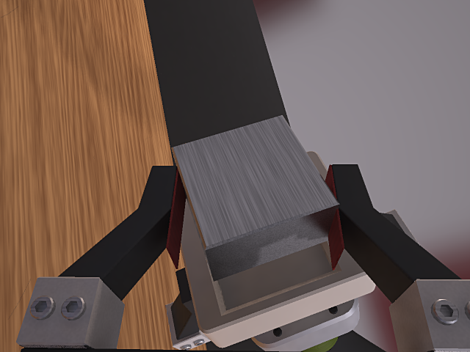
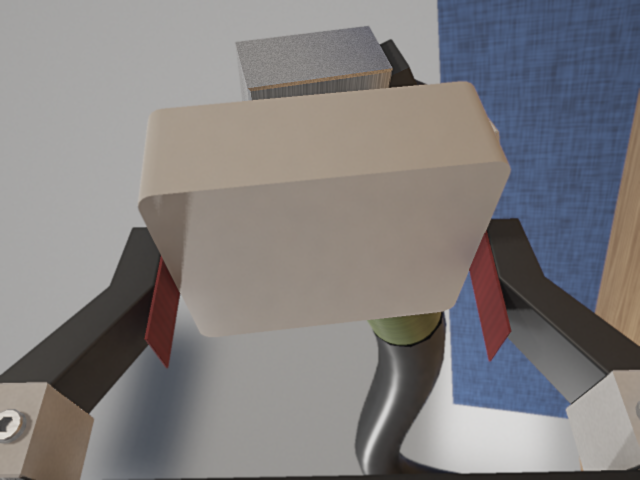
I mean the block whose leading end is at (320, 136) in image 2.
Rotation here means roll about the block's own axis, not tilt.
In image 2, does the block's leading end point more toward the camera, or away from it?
Toward
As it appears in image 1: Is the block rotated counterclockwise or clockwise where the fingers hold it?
Counterclockwise
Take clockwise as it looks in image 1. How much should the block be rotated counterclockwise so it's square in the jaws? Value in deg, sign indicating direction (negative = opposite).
-21
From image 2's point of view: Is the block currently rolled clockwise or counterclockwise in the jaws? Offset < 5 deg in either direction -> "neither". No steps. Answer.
Clockwise
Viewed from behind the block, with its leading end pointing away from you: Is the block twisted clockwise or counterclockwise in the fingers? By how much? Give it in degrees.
21 deg counterclockwise
